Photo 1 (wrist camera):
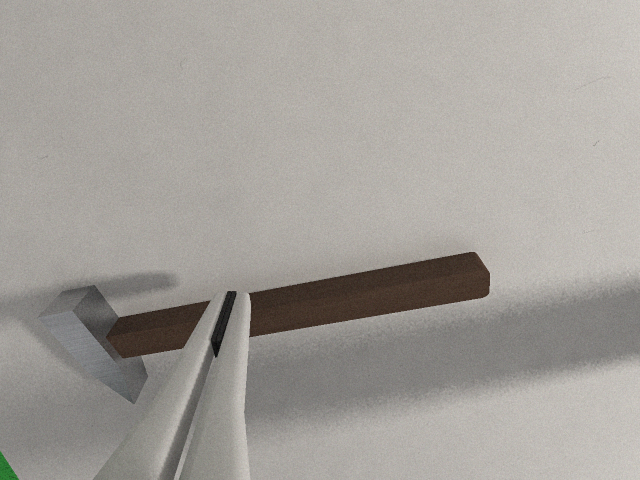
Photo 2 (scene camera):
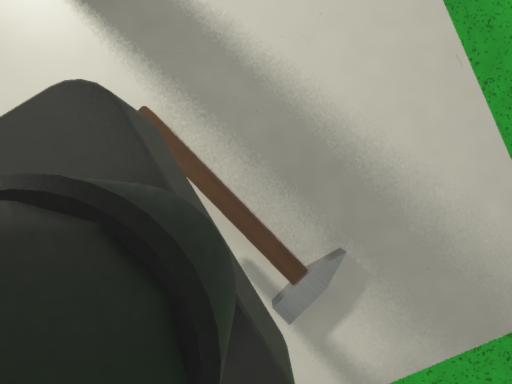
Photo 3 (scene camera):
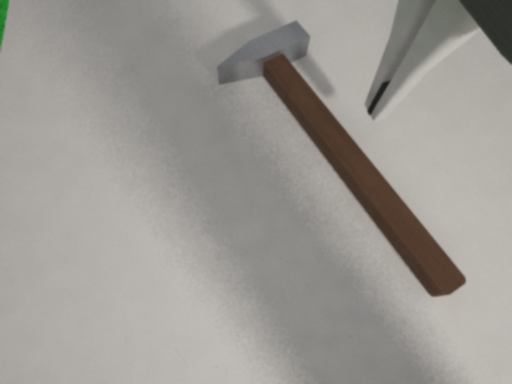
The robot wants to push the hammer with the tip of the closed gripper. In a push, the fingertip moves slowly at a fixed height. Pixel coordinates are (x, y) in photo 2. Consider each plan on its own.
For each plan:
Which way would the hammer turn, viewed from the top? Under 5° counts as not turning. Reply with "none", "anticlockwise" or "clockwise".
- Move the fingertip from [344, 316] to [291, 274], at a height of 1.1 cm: none
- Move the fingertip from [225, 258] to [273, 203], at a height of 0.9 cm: clockwise
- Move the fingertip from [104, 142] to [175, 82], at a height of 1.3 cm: clockwise
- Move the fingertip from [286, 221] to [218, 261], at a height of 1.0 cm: anticlockwise
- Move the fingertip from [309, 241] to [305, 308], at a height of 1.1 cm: clockwise
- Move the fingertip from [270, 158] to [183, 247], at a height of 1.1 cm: anticlockwise
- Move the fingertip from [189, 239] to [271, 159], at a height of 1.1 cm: clockwise
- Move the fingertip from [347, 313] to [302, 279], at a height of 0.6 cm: none
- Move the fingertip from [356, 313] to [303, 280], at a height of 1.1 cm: none
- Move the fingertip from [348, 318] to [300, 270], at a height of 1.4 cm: anticlockwise
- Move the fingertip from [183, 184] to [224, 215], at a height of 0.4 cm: none
